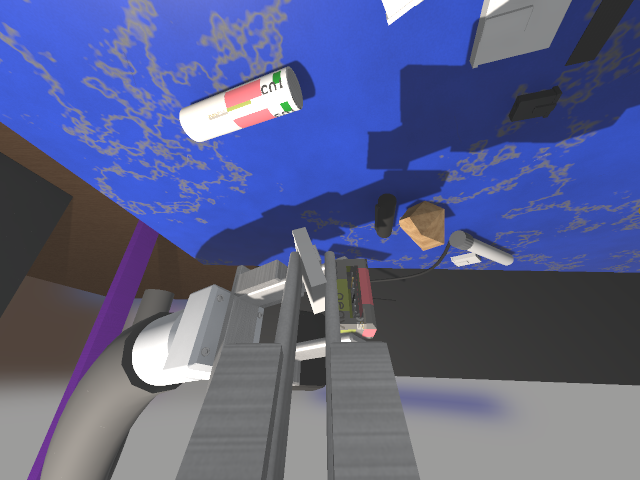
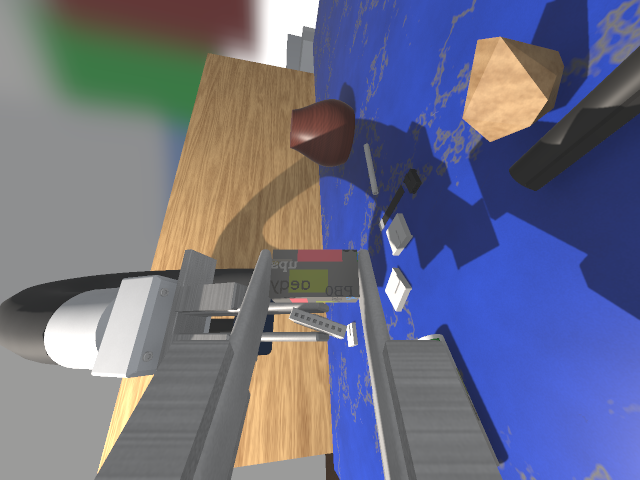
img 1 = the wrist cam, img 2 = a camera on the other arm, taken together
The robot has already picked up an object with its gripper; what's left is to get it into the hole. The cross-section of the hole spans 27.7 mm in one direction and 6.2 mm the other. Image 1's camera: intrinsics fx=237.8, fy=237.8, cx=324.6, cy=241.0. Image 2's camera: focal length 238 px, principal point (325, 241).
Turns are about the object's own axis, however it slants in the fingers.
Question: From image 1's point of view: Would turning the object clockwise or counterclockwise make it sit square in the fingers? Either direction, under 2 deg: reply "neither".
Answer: clockwise
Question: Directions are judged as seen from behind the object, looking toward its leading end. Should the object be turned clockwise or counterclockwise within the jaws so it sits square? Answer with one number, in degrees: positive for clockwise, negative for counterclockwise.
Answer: 18.5
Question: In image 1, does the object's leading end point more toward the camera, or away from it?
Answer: away
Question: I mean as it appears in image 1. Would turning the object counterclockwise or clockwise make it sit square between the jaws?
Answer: clockwise
